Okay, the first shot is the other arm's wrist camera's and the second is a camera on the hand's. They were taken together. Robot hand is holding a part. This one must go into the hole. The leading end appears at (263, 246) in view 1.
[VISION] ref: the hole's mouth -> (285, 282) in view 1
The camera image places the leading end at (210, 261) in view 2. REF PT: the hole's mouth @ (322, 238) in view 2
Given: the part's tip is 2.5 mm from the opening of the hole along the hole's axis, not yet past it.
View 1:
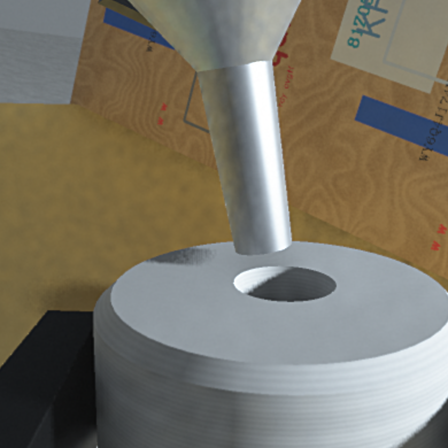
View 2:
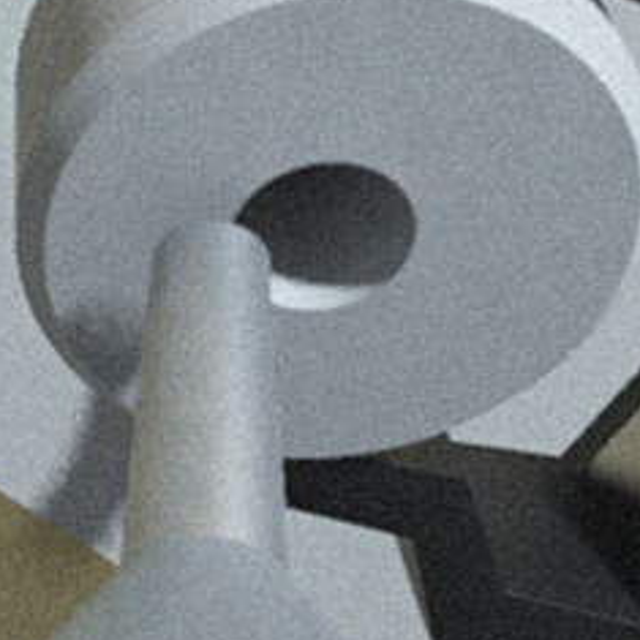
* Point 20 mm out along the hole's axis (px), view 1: (291, 124)
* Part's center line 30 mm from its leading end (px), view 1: (226, 19)
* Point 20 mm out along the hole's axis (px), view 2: (370, 453)
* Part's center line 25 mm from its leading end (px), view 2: (203, 594)
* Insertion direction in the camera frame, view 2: [-0.08, -0.66, 0.75]
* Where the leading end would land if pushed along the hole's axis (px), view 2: (207, 237)
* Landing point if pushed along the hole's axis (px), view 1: (263, 263)
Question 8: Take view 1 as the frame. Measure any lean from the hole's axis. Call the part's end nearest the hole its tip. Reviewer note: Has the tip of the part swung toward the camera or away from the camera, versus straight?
The tip has swung 1.5° toward the camera.
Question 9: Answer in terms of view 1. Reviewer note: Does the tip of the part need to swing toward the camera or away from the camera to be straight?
The tip needs to swing 1.5° away from the camera.
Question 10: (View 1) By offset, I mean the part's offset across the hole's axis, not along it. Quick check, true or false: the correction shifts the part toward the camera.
True
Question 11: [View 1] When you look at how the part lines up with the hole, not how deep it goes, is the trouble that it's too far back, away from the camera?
Yes
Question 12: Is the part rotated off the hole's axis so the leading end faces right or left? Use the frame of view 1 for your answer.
Right
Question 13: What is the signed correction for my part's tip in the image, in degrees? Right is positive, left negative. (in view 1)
-10.5°
